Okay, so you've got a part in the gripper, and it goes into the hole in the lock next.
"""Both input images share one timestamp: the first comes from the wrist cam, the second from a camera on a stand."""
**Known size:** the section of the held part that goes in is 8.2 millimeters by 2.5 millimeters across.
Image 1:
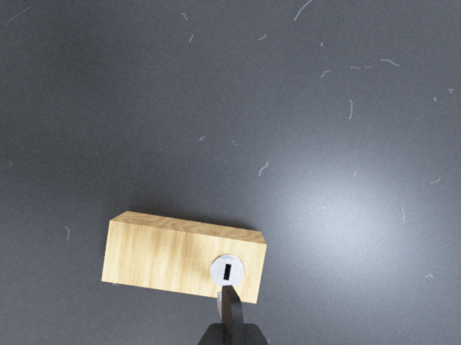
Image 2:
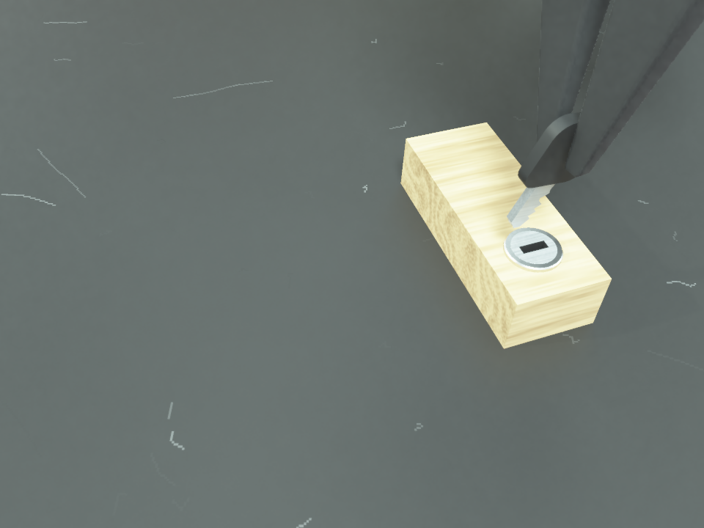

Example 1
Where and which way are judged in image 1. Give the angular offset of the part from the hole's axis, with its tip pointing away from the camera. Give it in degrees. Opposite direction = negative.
14
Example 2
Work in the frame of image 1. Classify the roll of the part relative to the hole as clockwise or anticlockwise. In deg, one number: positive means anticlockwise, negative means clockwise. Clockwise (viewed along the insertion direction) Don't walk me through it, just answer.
9
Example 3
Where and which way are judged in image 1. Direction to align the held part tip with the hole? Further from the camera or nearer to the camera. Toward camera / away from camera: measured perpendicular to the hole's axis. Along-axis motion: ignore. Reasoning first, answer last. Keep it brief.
Image 1: tip at [219, 296], hole at [227, 272]
Image 2: tip at [514, 224], hole at [533, 247]
Let g be the gap along the axis, d the offset away from image 1's camera, and s the offset to the right in image 1
s ≈ -3.4 mm
In image 1 it looks 10.7 mm out along the axis: 0.45 g + 0.89 d + 0.03 s = 10.7
In image 2 it looks 4.9 mm out along the axis: 0.73 g - 0.51 d - 0.45 s = 4.9
Solving: g = 9.7 mm, d = 7.2 mm
=> nearer
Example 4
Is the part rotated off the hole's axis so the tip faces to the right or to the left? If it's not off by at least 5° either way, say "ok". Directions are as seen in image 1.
left
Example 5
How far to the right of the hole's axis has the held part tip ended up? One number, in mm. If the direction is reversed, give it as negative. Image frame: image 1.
-3.4
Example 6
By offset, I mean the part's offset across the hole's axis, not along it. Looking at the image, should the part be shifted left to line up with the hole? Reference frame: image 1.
No
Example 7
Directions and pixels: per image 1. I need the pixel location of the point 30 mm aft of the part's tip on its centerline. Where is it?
[231, 326]
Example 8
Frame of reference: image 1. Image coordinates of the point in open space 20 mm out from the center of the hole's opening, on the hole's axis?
[227, 294]
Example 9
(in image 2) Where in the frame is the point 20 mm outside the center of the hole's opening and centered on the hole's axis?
[548, 197]
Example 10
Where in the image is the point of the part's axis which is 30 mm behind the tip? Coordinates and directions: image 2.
[566, 149]
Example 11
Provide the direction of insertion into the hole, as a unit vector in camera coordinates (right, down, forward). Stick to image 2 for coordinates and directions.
[-0.04, 0.69, 0.73]
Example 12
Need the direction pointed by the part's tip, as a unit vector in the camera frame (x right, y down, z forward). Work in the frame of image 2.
[-0.32, 0.63, 0.71]
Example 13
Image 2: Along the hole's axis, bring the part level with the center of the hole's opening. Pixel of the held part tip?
[507, 247]
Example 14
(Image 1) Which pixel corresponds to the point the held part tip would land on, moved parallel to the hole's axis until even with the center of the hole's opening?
[220, 285]
